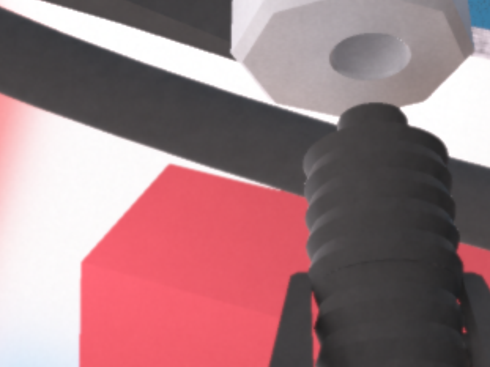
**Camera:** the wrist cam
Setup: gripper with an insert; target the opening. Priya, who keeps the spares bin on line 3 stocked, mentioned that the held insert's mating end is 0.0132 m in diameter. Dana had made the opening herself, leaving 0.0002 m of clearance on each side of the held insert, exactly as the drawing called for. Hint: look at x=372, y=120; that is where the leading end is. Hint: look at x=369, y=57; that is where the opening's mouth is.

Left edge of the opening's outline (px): x=332, y=59
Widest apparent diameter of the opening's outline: 75 px
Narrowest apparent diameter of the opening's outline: 43 px
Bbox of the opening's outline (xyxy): [332, 35, 407, 78]
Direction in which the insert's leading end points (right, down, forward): [-0.02, -0.82, 0.57]

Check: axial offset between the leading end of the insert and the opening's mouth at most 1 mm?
No
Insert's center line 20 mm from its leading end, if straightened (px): x=379, y=220
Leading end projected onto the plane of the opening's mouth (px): x=369, y=85

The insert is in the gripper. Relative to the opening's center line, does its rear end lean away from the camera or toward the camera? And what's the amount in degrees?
0.2° away

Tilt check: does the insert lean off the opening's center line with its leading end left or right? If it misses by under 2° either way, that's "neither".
neither

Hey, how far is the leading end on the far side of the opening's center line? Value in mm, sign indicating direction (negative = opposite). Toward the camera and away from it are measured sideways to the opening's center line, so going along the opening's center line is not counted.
9.0

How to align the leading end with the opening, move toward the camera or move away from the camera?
Toward

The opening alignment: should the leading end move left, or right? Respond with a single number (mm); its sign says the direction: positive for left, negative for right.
-0.4
